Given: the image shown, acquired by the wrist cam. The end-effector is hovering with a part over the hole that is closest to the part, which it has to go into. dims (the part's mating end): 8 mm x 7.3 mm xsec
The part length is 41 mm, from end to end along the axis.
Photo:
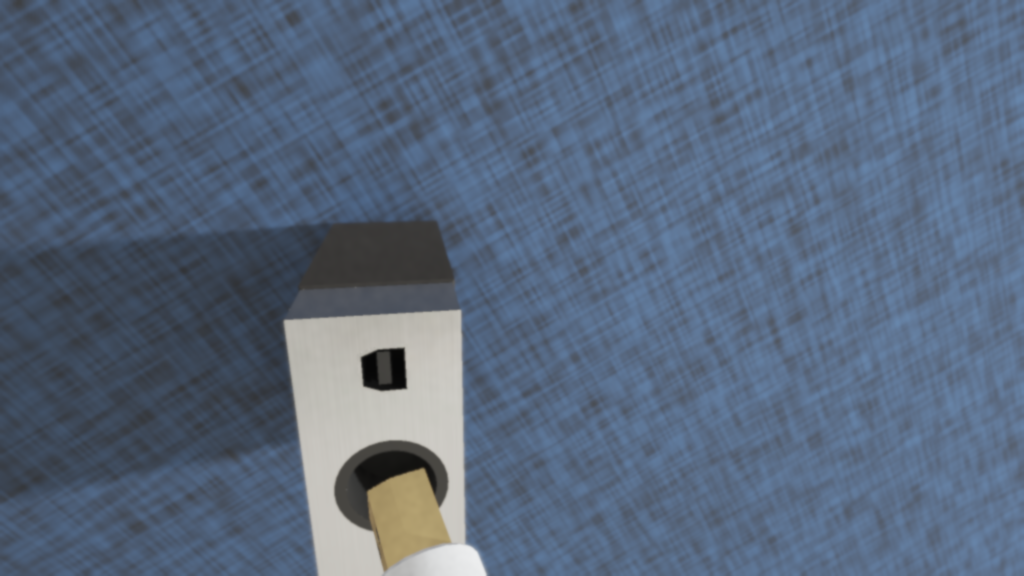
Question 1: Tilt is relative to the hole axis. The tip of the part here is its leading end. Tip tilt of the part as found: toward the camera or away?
As found, the tip is tilted 15.1° toward the camera.
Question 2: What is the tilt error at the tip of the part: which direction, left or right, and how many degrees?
Left, 15.6°
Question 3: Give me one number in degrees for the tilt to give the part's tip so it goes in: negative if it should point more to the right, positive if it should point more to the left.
-15.6°
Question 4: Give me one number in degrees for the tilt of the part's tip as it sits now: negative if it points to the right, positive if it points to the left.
+15.6°
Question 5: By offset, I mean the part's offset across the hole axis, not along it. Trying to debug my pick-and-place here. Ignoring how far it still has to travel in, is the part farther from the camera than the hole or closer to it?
Farther
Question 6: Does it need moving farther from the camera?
No.
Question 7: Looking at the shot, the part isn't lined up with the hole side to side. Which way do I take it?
Left
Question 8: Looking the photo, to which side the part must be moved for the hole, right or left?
Left
